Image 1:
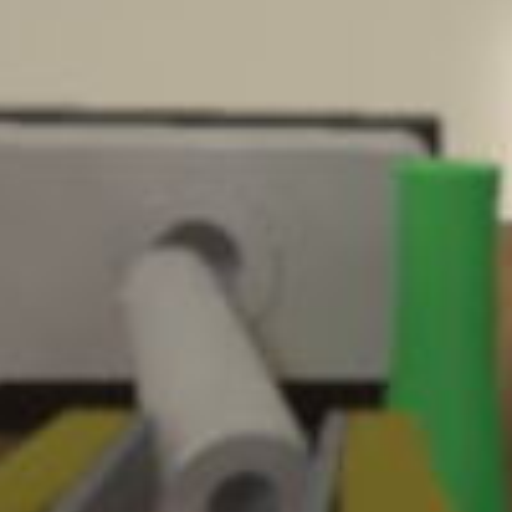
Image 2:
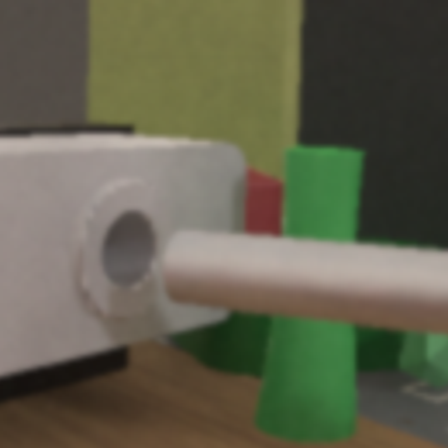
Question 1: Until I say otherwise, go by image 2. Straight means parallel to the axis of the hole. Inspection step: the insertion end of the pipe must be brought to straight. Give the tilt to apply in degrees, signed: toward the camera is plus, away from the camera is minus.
-11.3°
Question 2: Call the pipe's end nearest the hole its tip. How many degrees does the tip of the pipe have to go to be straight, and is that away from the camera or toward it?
11.3°, away from the camera
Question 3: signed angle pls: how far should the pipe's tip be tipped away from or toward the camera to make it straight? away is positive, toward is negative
+11.3°
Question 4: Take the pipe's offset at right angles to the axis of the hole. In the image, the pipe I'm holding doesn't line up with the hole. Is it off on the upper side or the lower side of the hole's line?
lower
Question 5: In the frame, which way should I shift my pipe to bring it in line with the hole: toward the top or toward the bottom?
top
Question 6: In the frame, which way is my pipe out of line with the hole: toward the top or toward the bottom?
bottom
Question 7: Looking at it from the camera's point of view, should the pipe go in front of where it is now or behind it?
behind
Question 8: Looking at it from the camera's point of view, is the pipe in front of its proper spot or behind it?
front
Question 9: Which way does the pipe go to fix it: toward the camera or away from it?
Away from the camera, 2 mm.
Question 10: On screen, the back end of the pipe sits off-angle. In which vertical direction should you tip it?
Down
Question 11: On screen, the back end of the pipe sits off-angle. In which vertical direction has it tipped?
Up
